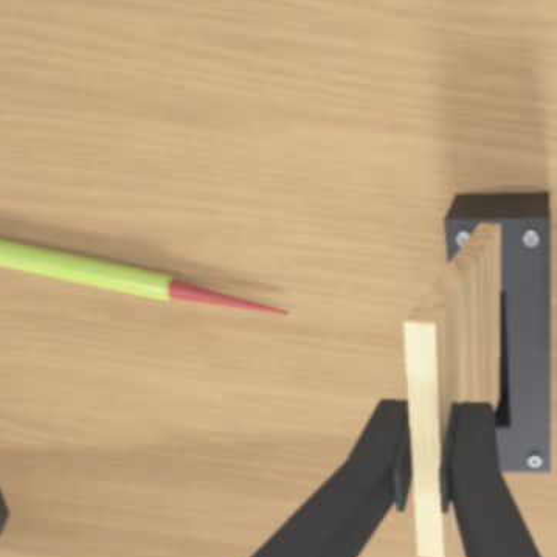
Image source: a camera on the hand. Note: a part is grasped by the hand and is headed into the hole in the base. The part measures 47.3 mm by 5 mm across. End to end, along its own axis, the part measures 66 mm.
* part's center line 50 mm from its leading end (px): (446, 407)

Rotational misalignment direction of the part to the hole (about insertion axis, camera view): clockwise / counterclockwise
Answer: clockwise

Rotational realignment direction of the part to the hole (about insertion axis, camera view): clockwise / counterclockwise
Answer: counterclockwise

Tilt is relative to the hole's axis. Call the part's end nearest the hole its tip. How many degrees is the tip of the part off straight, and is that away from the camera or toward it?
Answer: 2°, away from the camera

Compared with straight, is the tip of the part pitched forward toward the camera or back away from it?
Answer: The tip is pitched back away from the camera.
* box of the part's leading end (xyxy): [480, 223, 500, 398]
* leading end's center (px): (490, 316)
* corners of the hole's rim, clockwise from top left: (486, 291), (504, 291), (510, 427), (493, 427)
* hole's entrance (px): (498, 363)

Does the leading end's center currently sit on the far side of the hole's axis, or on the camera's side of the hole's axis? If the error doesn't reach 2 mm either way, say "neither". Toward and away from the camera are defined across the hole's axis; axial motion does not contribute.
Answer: camera's side

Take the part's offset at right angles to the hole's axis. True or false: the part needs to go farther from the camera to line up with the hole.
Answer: True
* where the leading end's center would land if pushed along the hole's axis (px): (496, 279)

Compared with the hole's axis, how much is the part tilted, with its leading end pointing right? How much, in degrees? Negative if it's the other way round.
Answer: +6

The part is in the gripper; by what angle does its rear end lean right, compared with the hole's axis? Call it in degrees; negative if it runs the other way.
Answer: -6
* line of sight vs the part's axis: 23°
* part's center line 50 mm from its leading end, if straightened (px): (472, 420)
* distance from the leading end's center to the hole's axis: 27.9 mm
